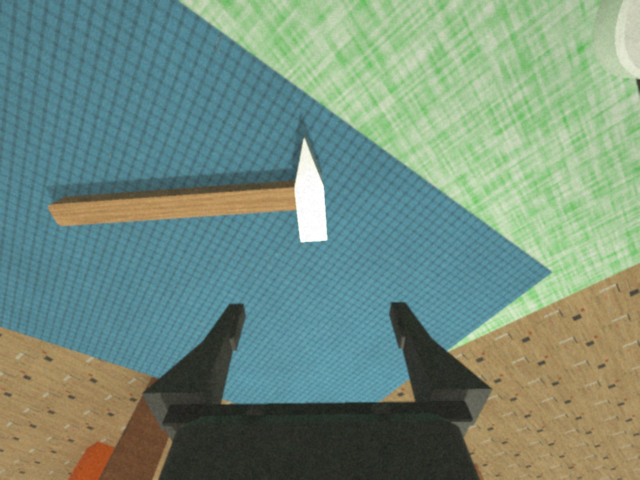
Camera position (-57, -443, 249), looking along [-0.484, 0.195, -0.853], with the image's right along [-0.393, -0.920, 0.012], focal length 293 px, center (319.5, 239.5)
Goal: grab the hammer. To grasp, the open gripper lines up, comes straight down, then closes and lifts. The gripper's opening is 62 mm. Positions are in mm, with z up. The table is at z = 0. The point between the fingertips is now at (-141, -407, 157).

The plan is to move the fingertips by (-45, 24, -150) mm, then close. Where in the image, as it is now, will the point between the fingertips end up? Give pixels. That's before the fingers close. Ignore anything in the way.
(312, 234)

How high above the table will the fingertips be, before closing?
7 mm

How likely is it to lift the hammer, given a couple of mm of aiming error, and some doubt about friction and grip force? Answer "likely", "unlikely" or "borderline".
borderline
